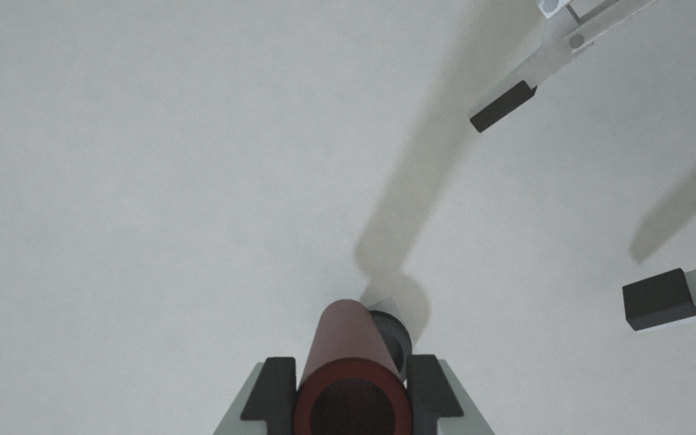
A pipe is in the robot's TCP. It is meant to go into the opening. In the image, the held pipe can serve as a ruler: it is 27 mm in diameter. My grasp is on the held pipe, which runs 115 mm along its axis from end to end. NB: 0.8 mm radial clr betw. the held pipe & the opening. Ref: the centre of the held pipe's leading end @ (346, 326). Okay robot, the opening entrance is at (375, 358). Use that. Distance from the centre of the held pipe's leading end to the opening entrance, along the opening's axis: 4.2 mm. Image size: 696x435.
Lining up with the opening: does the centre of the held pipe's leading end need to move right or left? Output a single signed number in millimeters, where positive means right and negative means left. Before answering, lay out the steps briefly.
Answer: Tip at (346, 326), opening at (375, 358)
Gap along the axis ≈ 4.2 mm
Pushed straight in, it lands at (346, 324)
Its miss has a component of 25.3 px left
Scale that way ≈ 2.0 px/mm
Offset = 25.3 / 2.0 = 12.6 mm
=> 12.6

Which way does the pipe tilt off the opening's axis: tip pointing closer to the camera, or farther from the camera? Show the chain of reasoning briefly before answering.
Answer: Tip at (346, 326)
50 mm back along its center line: (347, 350)
If it were straight, that would be at (345, 358)
The difference has a component of 7.6 px closer to the camera
At about 2.71 px/mm, that's 7.6 / 2.71 = 2.8 mm
Its tail end leans asin(2.8 / 50) = 3° that way, so its tip points farther from the camera
=> farther

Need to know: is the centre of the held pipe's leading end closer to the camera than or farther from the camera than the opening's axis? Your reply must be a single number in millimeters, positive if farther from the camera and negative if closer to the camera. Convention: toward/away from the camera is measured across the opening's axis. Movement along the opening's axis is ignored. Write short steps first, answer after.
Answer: Tip at (346, 326), opening at (375, 358)
Gap along the axis ≈ 4.2 mm
Pushed straight in, it lands at (346, 324)
Its miss has a component of 36.6 px closer to the camera
Scale that way ≈ 2.01 px/mm
Offset = 36.6 / 2.01 = 18.2 mm
=> -18.2

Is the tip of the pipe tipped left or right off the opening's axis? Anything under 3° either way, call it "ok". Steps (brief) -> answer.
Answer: Tip at (346, 326)
50 mm back along its center line: (347, 350)
If it were straight, that would be at (345, 358)
The difference has a component of 3.3 px right
At about 2.69 px/mm, that's 3.3 / 2.69 = 1.2 mm
Its tail end leans asin(1.2 / 50) = 1° that way, so its tip points left
=> ok
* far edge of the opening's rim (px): (378, 387)
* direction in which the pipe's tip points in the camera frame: [-0.02, 0.08, 1.00]
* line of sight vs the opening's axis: 18°
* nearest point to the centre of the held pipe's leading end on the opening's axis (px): (375, 361)
